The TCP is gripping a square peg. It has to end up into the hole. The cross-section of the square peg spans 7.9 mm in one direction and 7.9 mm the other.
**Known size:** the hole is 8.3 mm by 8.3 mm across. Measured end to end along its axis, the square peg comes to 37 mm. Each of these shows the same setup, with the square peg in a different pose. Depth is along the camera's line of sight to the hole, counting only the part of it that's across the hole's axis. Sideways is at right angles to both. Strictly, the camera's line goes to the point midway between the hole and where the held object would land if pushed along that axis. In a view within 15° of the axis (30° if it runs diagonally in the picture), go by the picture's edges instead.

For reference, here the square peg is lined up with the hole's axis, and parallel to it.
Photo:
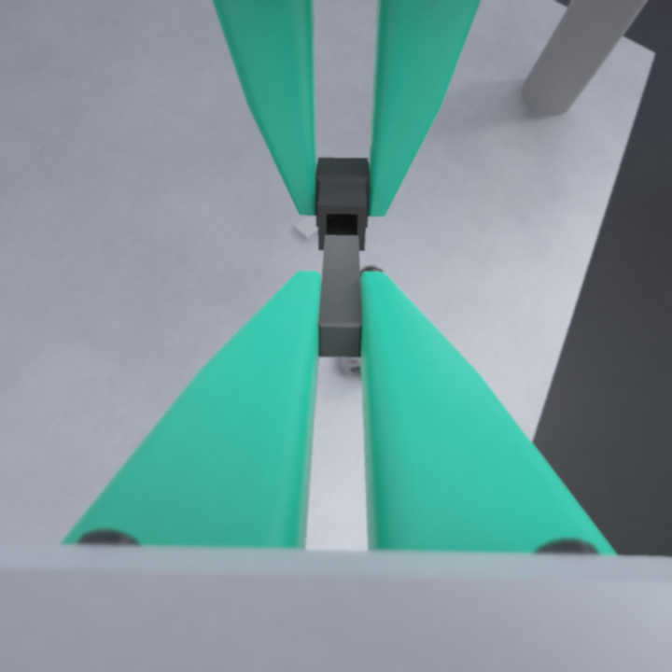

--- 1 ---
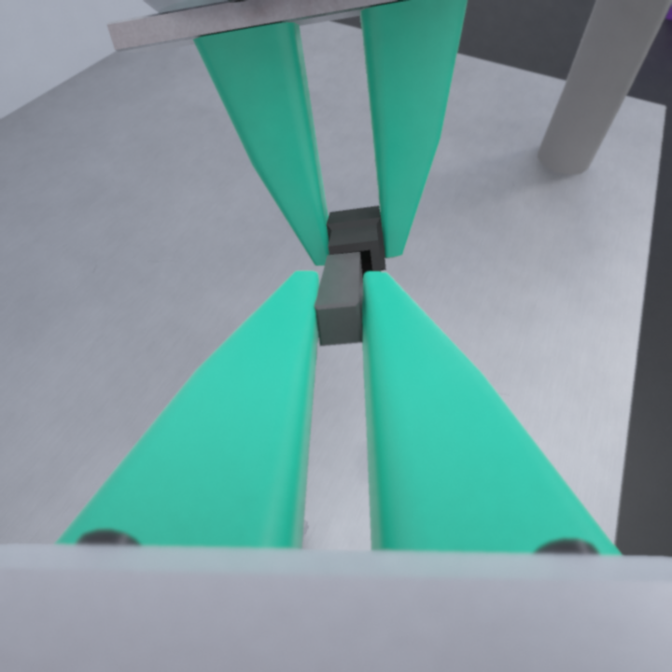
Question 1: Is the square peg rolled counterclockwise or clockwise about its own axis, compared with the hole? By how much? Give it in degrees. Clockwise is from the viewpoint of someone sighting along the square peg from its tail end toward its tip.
clockwise, 1°
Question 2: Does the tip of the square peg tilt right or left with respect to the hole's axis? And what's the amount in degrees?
0°
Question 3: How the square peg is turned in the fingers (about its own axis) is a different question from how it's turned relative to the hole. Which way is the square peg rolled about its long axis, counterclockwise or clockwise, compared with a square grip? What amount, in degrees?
counterclockwise, 7°
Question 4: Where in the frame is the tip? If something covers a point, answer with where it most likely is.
x=345, y=268
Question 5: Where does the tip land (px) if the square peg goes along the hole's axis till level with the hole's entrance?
x=345, y=264
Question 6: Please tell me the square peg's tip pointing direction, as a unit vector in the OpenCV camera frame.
[0.05, -0.40, 0.92]

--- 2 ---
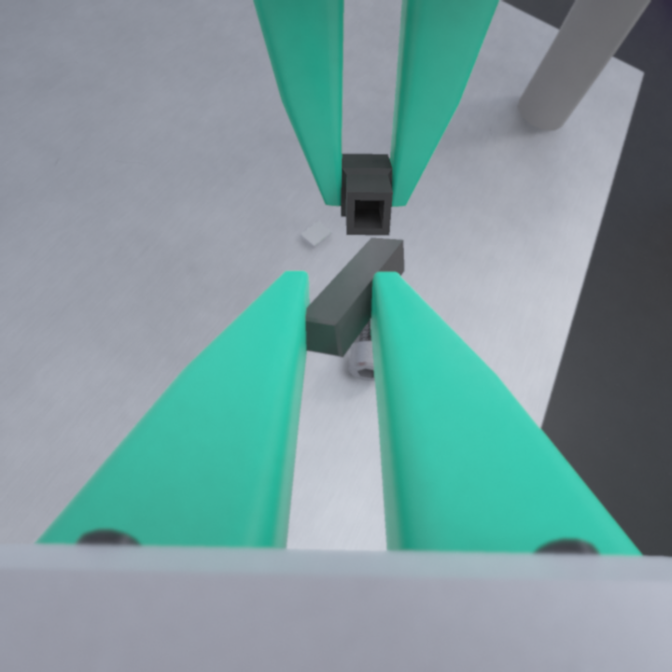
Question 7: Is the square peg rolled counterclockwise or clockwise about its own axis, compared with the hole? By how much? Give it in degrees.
counterclockwise, 7°
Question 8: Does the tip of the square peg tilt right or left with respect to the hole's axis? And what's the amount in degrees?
right, 24°
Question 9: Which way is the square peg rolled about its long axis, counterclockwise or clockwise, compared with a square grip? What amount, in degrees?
counterclockwise, 8°
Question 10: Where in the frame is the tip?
x=389, y=253
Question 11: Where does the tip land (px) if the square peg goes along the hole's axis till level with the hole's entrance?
x=381, y=214
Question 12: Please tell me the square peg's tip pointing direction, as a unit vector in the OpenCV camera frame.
[0.42, -0.54, 0.73]

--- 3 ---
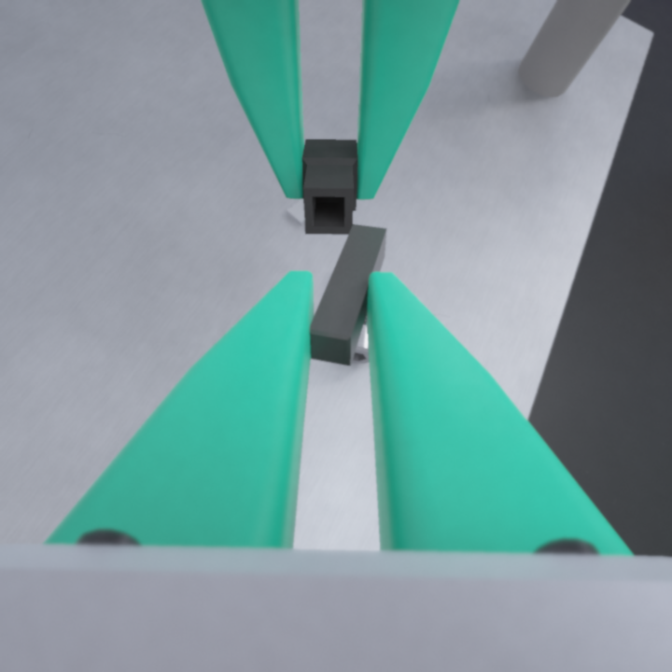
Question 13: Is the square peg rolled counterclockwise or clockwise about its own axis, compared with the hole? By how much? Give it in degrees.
0°
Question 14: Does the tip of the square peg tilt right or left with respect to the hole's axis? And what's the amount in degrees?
right, 14°
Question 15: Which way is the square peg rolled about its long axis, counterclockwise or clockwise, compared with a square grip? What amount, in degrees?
counterclockwise, 1°
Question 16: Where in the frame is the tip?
x=369, y=239
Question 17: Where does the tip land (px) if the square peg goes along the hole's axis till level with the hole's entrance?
x=367, y=215
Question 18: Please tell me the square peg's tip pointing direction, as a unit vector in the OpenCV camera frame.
[0.25, -0.68, 0.69]

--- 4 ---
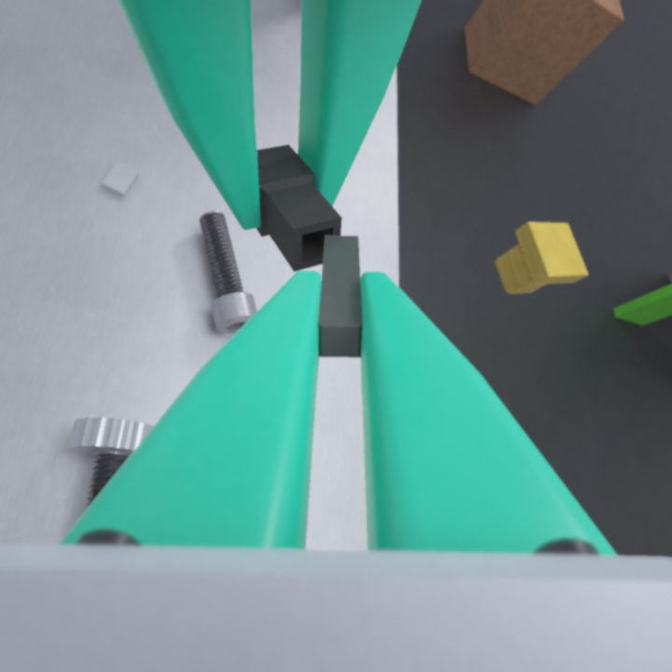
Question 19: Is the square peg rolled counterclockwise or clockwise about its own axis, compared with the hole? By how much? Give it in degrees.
0°
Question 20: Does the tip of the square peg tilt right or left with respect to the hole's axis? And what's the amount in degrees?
right, 17°
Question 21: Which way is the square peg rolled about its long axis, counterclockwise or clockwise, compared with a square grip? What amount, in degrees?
0°
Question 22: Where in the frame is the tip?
x=341, y=249
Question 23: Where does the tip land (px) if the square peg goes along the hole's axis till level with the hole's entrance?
x=335, y=242
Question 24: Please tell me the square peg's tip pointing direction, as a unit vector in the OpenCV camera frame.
[0.02, -0.59, 0.81]

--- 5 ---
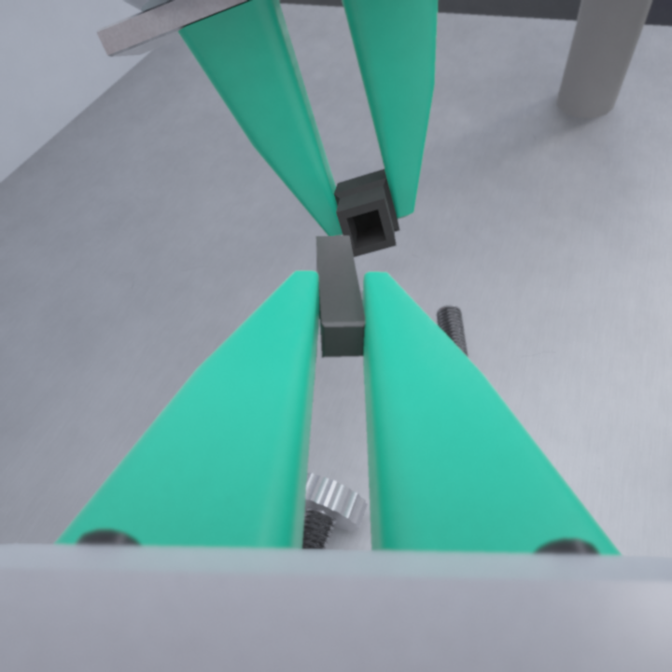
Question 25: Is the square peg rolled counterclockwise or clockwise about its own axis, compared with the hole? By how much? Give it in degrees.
clockwise, 18°
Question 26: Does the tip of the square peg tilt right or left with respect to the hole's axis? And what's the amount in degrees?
left, 8°
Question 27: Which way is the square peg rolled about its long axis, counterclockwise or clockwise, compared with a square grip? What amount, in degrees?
0°
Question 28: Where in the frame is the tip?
x=332, y=250
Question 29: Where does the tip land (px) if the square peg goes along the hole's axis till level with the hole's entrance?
x=335, y=239
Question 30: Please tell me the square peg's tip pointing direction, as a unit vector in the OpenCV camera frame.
[-0.06, -0.59, 0.81]

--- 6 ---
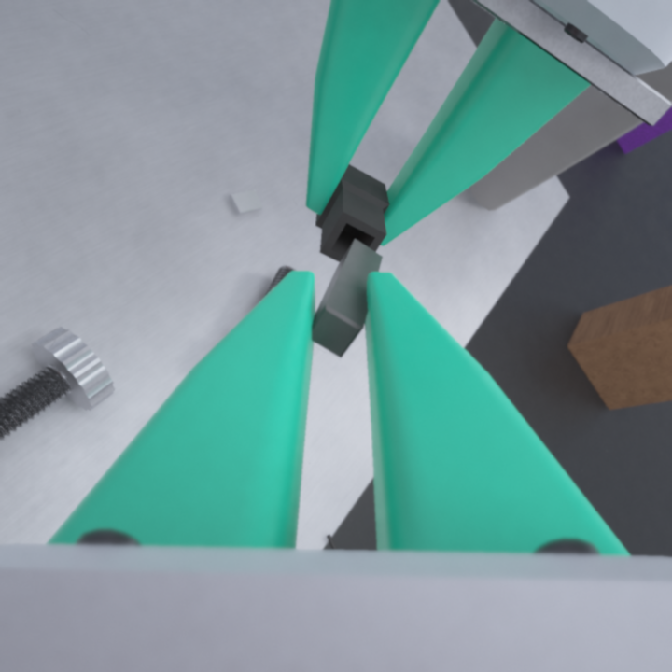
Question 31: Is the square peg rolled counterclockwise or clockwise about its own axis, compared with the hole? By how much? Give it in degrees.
clockwise, 2°
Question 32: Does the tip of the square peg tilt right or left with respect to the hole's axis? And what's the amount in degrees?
right, 9°
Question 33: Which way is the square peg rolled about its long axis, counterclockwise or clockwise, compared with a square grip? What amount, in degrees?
clockwise, 30°
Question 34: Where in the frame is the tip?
x=360, y=259
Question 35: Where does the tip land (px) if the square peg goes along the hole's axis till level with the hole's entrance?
x=359, y=248
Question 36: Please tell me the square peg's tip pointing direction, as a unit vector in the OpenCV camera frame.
[0.18, -0.49, 0.86]

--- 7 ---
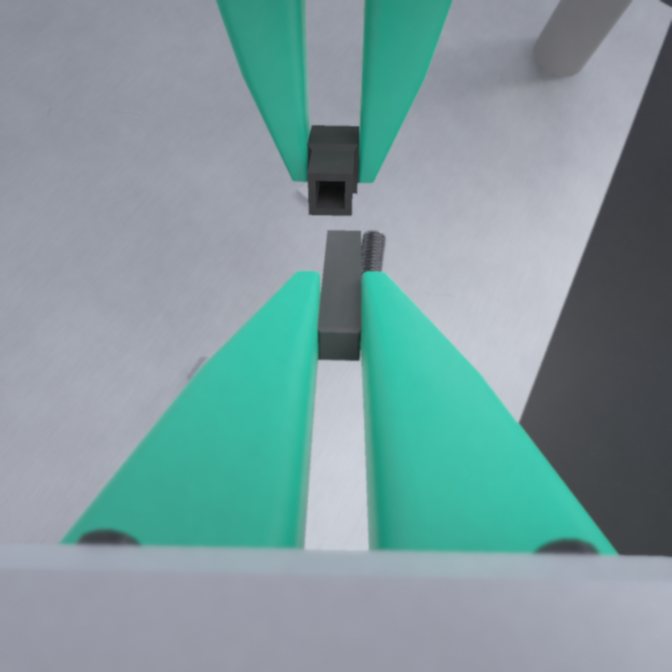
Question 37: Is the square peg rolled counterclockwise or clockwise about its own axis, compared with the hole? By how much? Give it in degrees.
0°
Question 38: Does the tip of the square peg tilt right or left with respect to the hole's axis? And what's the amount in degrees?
0°
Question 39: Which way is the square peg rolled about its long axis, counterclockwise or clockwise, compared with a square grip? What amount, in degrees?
0°
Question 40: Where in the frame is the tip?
x=344, y=244
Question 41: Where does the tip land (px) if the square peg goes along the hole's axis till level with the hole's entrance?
x=346, y=196
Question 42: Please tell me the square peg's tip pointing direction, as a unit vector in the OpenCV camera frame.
[0.04, -0.65, 0.76]
